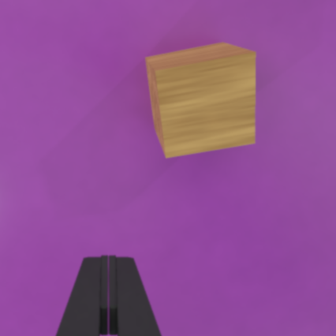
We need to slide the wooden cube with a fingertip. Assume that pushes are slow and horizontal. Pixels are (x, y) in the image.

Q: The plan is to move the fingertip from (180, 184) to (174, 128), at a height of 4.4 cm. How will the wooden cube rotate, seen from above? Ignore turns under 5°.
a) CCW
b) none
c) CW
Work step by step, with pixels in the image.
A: In the image, it goes mostly up.
The center of mass is at (195, 97). Projected to the push's height, it's at (204, 105).
The push's line passes left of the center of mass.
Pushing up, left of the center of mass, turns it clockwise.
Answer: c
